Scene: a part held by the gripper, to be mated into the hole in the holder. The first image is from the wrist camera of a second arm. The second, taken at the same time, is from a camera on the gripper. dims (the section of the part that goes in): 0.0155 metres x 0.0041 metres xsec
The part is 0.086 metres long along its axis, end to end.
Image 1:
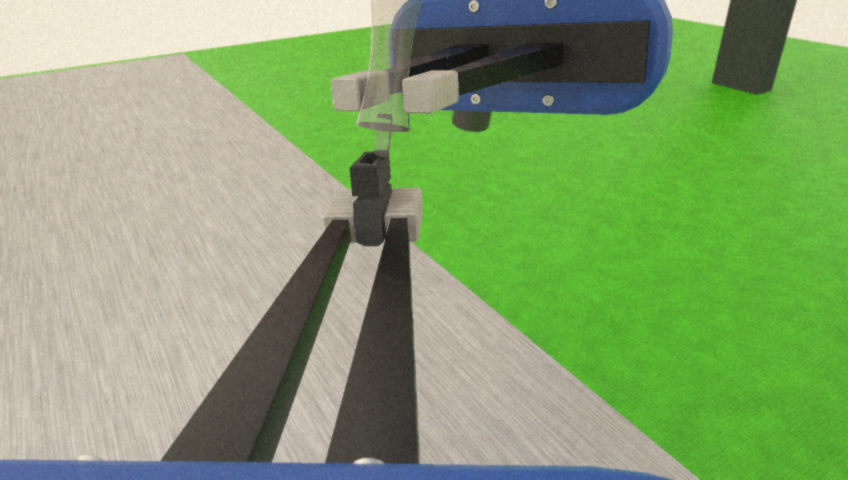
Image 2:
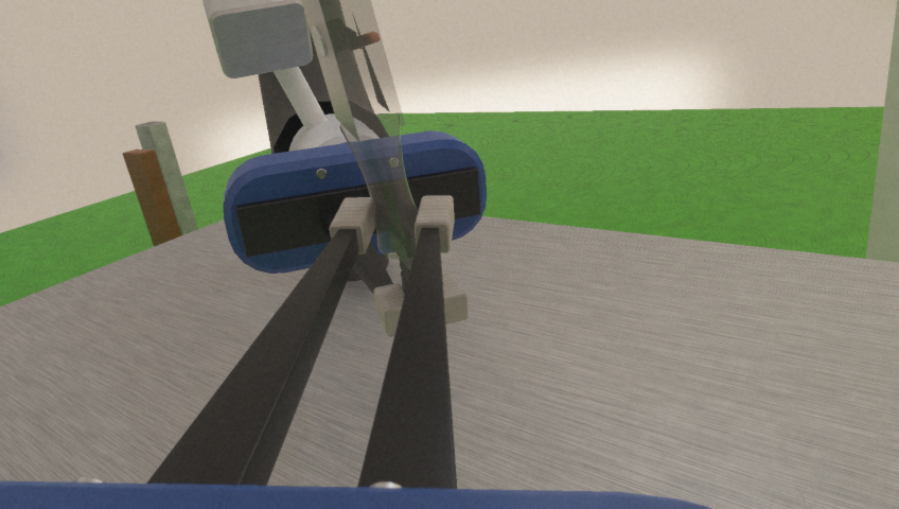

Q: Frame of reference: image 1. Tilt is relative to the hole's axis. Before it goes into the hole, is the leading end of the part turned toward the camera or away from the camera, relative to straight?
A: toward

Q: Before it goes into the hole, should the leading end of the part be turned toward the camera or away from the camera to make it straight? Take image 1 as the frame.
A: away

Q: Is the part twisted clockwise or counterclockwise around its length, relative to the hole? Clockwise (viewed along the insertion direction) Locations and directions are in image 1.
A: Counterclockwise

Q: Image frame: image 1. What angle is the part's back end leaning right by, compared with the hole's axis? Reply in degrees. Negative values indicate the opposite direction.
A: 10

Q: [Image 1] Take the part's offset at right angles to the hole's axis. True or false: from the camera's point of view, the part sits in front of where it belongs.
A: False

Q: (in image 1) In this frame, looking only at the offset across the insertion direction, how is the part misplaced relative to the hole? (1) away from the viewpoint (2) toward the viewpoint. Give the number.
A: 1
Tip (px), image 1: (381, 153)
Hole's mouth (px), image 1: (370, 158)
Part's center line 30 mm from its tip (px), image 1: (391, 44)
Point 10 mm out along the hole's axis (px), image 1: (367, 122)
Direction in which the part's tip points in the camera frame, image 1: [-0.12, 0.95, 0.30]
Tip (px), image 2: (409, 260)
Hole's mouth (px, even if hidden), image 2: (415, 256)
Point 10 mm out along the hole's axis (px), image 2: (413, 227)
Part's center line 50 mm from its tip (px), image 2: (365, 108)
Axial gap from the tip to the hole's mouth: 1 mm
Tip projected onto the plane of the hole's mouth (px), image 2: (409, 262)
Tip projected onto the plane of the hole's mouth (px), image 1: (381, 155)

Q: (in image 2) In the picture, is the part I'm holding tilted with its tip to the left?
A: No
